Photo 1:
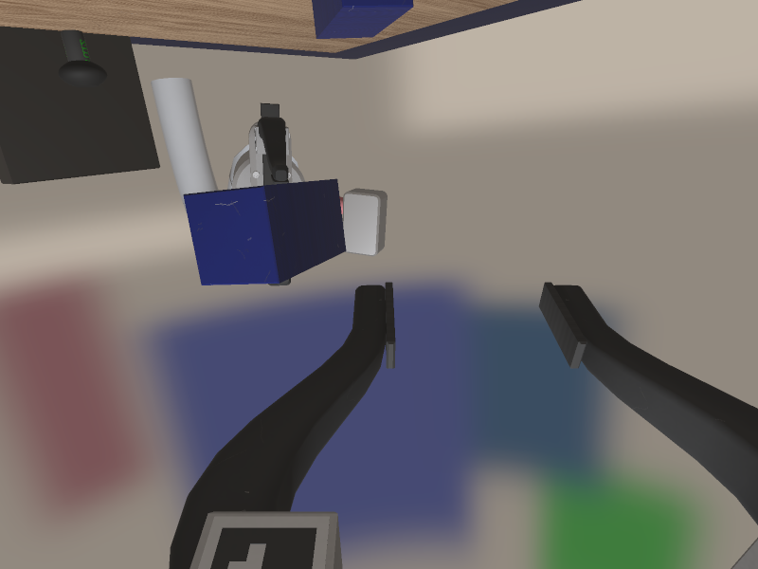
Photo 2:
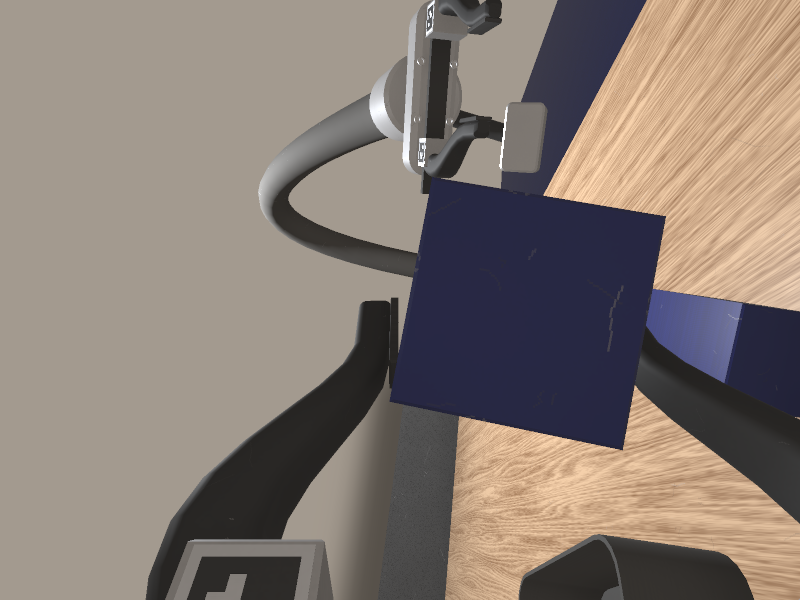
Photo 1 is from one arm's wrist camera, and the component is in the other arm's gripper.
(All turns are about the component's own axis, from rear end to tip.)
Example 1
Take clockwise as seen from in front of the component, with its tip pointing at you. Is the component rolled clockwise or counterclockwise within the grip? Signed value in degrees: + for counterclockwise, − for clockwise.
11
